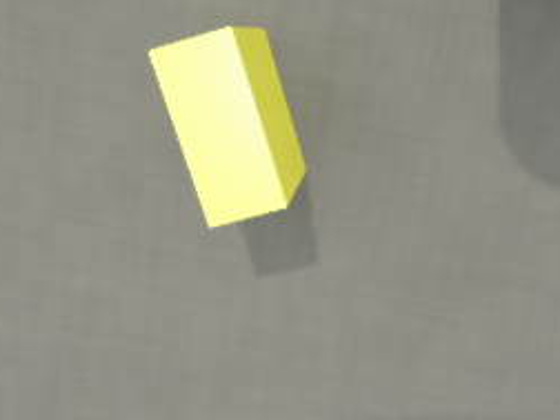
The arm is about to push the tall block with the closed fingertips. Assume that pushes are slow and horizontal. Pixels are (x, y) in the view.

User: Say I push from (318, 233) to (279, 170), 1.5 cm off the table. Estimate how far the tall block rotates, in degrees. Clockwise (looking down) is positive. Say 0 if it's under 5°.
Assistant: 0
